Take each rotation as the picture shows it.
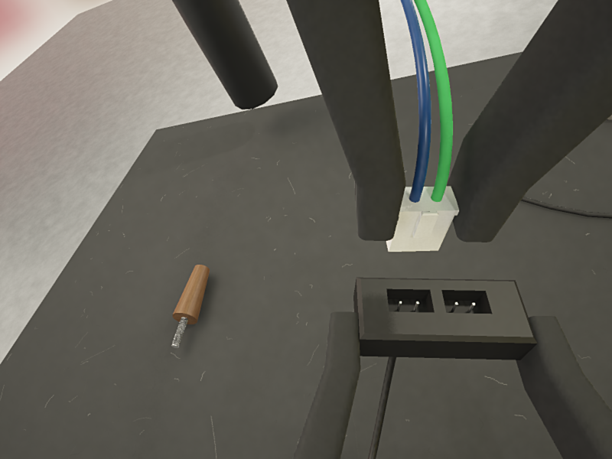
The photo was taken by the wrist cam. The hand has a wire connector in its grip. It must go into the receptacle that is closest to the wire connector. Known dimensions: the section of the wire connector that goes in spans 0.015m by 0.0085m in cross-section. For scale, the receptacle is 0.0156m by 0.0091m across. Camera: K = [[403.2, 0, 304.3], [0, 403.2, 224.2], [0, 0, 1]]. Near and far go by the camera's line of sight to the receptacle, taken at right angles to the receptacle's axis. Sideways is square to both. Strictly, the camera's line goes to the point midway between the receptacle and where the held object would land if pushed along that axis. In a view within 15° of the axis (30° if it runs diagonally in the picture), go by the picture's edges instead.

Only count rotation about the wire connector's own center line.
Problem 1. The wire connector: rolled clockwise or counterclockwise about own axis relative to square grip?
Counterclockwise

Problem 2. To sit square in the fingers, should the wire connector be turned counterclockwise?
No
